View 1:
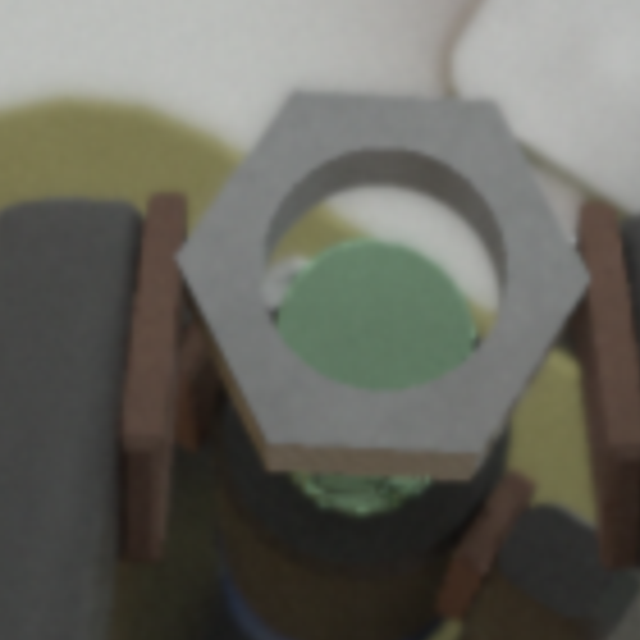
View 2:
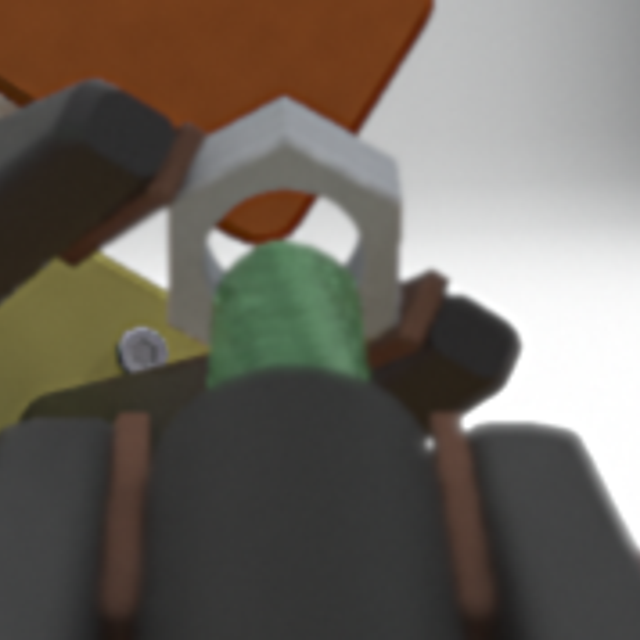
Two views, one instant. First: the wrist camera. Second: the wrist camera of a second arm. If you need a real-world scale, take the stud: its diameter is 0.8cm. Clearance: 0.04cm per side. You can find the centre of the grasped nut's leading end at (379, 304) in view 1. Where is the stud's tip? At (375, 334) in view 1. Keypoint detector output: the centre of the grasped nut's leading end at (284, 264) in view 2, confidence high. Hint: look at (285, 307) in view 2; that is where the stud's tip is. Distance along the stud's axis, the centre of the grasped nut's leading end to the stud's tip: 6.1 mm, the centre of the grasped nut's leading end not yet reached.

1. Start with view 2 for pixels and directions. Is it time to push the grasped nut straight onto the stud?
Yes. It's lined up and straight, so slide it straight on.
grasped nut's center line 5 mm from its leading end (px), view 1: (382, 277)
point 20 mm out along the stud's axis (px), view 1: (390, 225)
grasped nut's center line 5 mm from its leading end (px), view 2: (282, 231)
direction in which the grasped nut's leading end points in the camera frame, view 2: [0.06, 0.33, -0.94]
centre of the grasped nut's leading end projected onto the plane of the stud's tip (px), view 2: (285, 307)
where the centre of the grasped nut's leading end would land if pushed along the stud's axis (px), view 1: (375, 334)
